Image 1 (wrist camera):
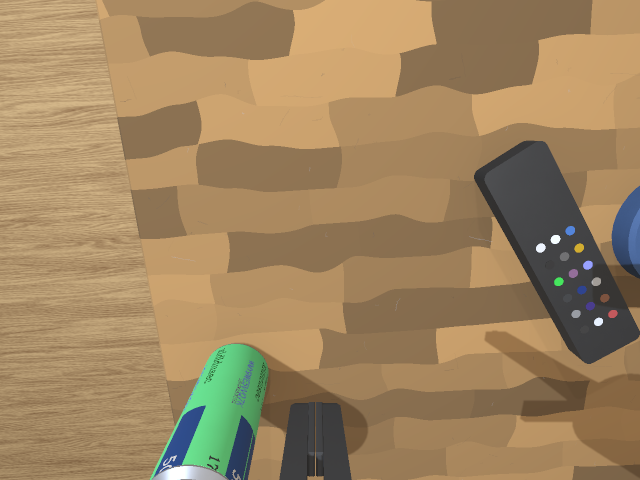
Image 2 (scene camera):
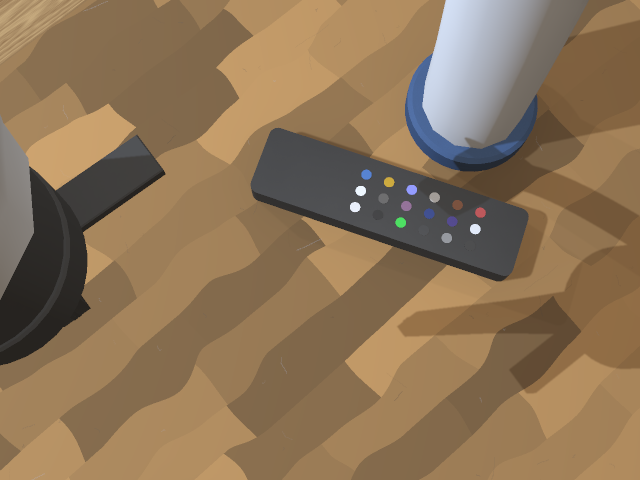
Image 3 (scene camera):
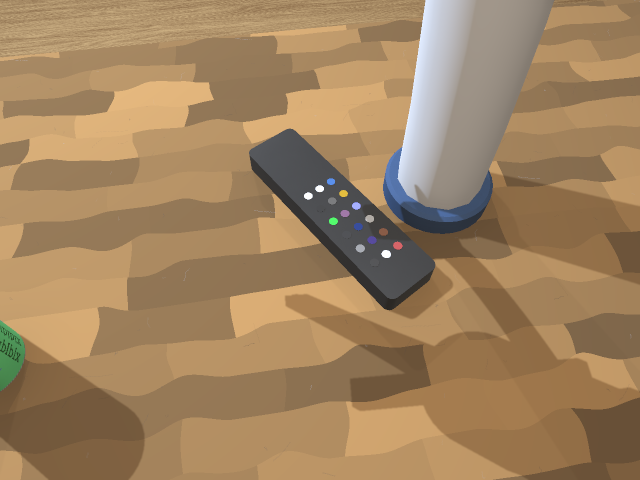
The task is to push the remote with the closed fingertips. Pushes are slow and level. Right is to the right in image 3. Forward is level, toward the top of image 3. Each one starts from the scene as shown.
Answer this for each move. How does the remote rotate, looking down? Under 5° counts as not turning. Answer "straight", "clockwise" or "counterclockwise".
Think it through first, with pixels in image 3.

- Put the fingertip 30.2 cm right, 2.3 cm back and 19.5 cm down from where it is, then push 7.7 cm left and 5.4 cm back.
Center of mass: (334, 211)
Path: (477, 243) to (386, 304)
Looking along the push, its line passes 8.8 cm left of the center of mass.
Pushing on the left turns it clockwise.
Answer: clockwise

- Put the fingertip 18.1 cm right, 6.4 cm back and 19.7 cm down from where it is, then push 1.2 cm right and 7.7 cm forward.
Center of mass: (334, 211)
Path: (325, 289) to (339, 206)
Looking along the push, its line passes 0.3 cm right of the center of mass.
The fingertip meets that side 42° from head-on, so it slides along it, and the force ends up right of the center of mass.
That turns it counterclockwise.
Answer: counterclockwise
